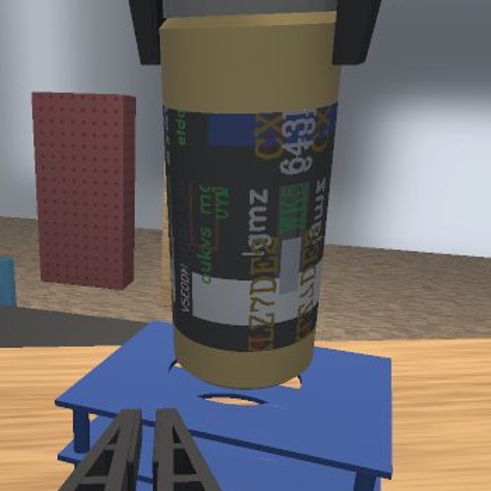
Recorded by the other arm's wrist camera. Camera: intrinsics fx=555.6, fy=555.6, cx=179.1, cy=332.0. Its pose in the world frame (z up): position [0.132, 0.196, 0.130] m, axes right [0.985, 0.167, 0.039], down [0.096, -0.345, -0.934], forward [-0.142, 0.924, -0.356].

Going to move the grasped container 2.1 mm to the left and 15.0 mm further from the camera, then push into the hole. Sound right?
No. Swing the grasped container's top 3° to the right and 9° further from the camera, pivoting on its bottom. Then make that move, and push it straight in.
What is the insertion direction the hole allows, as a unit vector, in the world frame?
[0.00, 0.00, -1.00]
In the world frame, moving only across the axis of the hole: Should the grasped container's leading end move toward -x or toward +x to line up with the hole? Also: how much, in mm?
-x, 2.6 mm
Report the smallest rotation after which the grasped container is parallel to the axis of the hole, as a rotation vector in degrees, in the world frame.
[-9, 3, 0]
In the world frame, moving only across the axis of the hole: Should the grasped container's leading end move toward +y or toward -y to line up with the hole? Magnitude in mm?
+y, 14.9 mm
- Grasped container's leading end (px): [242, 353]
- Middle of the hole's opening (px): [234, 373]
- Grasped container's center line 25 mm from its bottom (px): [244, 277]
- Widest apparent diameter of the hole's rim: 133 px
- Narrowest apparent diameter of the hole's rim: 56 px
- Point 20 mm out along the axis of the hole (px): [239, 317]
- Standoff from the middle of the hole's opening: 13.5 mm
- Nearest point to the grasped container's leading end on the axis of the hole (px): [237, 335]
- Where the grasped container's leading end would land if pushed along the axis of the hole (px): [239, 393]
